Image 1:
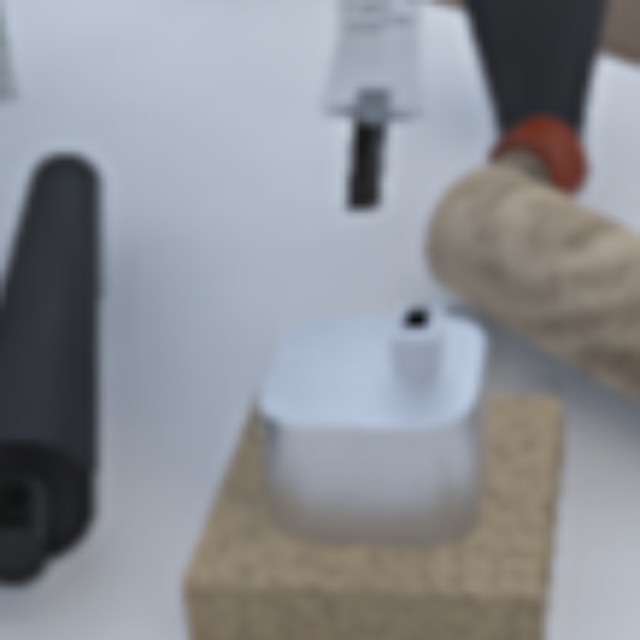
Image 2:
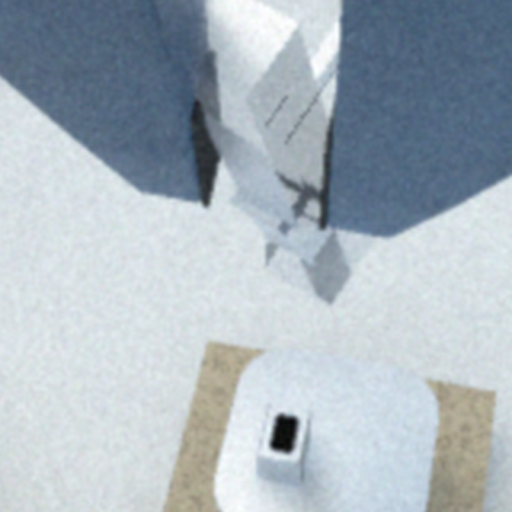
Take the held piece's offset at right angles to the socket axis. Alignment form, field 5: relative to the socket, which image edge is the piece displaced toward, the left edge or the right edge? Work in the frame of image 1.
Left edge

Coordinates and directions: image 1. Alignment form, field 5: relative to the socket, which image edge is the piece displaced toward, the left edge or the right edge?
Left edge

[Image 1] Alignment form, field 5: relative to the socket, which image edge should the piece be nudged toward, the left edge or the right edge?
Right edge

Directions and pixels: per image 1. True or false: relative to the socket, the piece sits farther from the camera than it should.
False

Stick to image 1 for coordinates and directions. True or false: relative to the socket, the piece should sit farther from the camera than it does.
True

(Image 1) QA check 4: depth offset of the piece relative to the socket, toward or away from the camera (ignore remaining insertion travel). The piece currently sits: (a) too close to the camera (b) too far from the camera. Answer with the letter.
a

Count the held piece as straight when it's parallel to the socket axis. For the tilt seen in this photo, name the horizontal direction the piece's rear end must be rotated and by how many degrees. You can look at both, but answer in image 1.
Left, 9°

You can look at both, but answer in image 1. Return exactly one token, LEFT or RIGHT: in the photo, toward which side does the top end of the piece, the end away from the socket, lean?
RIGHT

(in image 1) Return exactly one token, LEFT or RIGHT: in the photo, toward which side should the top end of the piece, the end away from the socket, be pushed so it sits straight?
LEFT

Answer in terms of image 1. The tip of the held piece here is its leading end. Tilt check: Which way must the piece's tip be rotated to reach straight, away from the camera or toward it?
The tip must be rotated 13° away from the camera.

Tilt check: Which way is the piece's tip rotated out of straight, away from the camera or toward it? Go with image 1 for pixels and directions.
The tip is rotated 13° toward the camera.

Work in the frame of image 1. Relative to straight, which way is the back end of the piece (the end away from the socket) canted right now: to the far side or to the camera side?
Far side
